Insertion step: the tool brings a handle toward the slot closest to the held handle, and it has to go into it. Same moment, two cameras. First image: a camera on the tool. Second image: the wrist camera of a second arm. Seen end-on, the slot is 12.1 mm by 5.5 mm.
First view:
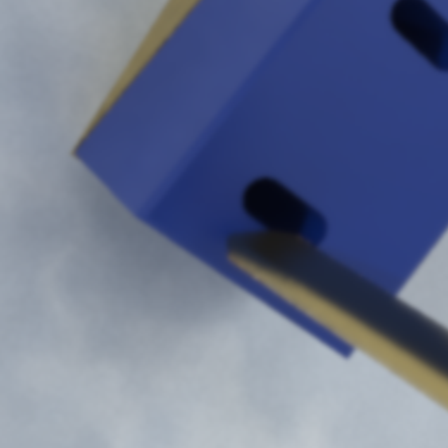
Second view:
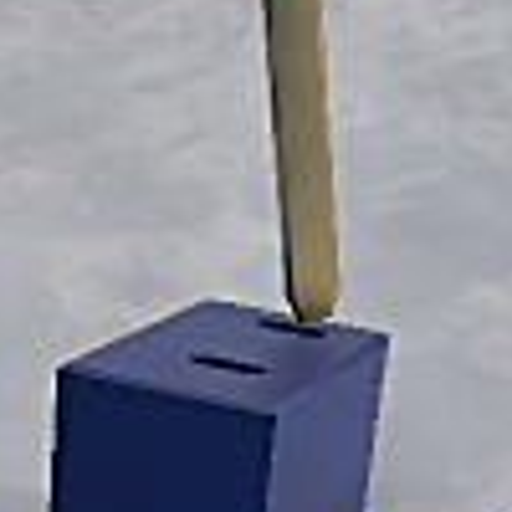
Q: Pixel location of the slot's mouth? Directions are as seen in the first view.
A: (285, 214)
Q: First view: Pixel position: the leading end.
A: (249, 238)
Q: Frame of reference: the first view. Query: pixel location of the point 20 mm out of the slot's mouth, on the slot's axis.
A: (344, 257)
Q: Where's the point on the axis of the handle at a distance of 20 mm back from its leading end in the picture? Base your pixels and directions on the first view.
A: (336, 294)
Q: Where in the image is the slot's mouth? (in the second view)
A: (291, 328)
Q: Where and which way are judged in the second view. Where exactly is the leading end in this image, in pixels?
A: (314, 319)
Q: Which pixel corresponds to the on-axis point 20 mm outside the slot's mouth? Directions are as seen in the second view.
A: (306, 203)
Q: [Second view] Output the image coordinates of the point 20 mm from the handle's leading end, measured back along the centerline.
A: (305, 194)
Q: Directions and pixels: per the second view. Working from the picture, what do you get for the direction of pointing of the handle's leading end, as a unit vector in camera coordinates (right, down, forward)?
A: [0.08, 0.91, 0.42]
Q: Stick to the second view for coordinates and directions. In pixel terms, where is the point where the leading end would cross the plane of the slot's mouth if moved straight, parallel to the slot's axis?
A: (314, 325)
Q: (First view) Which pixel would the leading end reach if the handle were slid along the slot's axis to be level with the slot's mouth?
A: (246, 235)
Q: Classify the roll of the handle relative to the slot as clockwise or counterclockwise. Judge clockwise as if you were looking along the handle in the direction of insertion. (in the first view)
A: Counterclockwise
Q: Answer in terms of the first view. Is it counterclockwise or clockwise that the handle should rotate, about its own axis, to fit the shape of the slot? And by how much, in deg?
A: Clockwise, 37°
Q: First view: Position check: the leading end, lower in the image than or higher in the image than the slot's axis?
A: Lower
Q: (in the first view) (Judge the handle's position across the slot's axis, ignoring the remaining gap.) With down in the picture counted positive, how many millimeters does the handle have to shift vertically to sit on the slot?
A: -1.9 mm
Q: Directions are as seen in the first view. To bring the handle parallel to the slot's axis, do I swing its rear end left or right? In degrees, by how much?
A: Left, 10°
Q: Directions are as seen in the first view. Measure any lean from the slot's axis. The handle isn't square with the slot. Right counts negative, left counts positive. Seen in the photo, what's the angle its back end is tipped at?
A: -10°
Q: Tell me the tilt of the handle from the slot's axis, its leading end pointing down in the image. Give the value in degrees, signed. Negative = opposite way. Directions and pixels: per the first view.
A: -5
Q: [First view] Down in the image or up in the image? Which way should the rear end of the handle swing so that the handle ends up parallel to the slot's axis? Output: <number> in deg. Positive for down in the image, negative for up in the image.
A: -5
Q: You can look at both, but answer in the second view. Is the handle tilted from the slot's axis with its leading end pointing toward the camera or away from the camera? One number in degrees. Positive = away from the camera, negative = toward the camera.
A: 0
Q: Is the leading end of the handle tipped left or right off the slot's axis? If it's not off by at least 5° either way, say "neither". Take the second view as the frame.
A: Right
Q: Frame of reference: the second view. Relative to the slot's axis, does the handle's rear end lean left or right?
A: Left
